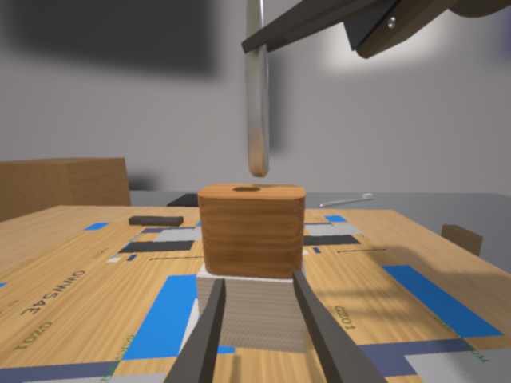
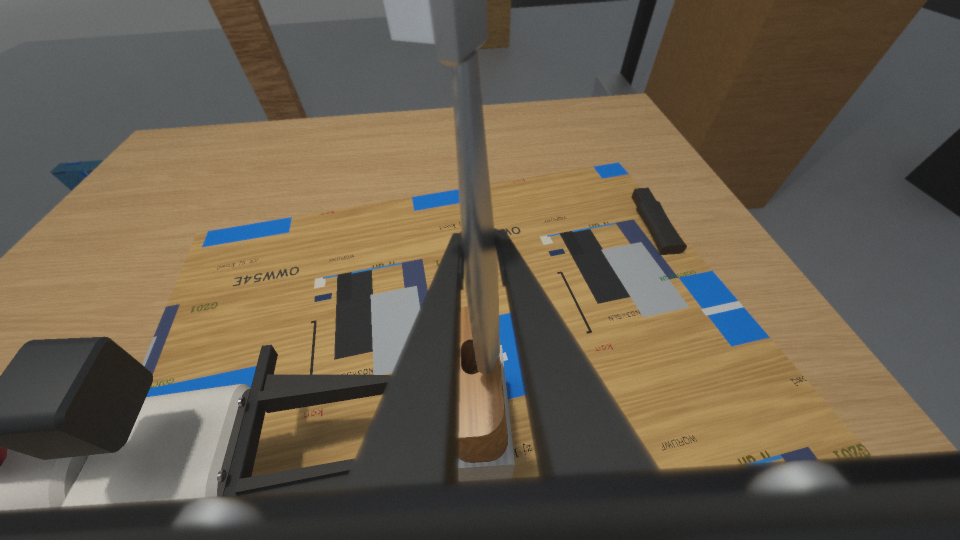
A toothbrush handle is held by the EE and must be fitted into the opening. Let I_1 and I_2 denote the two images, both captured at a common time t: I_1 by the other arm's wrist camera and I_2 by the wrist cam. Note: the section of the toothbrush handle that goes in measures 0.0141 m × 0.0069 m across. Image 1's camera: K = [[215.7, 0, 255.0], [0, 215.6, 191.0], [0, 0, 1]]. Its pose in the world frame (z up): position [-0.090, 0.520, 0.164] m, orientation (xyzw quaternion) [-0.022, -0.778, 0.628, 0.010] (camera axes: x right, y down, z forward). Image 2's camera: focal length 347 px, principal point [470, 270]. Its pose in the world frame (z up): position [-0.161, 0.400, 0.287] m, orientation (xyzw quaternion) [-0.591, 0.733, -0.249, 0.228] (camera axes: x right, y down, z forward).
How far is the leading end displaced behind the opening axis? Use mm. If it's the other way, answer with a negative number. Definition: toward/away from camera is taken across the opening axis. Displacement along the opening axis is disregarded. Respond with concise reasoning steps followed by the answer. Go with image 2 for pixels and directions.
Image 2: leading end at [488, 362], opening at [471, 356]
Image 1: leading end at [258, 176], opening at [246, 189]
Let g be the gap along the axis, d the offset away from image 2's camera, and s the offset to the right in image 2
s ≈ 6.8 mm
In image 2 it looks -4.7 mm out along the axis: 0.44 g + 0.9 d - 0.04 s = -4.7
In image 1 it looks 7.7 mm out along the axis: 0.96 g + 0.28 s = 7.7
Solving: g = 6.0 mm, d = -7.9 mm
Answer: -7.9

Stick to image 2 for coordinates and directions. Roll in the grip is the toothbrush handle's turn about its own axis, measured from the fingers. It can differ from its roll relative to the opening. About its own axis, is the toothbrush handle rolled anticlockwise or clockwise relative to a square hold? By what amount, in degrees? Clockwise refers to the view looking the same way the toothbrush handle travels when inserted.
Clockwise, 29°

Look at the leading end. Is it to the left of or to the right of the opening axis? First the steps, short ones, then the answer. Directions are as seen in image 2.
Leading end at [488, 362], opening at [471, 356]
Gap along the axis ≈ 6.1 mm
Pushed straight in, it lands at [489, 368]
Its miss has a component of 15.0 px to the right
Scale that way ≈ 2.21 px/mm
Offset = 15.0 / 2.21 = 6.8 mm
Answer: Right

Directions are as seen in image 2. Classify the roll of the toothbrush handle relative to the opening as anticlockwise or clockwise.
Clockwise

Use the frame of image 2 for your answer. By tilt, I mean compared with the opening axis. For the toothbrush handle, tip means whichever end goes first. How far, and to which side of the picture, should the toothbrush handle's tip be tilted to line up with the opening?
3° to the right
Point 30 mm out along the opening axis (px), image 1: [245, 138]
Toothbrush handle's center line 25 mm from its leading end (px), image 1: [258, 135]
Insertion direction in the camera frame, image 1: [0.02, 0.96, 0.29]
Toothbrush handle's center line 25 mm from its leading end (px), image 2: [486, 334]
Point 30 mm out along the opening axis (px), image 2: [462, 322]
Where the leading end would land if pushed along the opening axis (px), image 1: [259, 185]
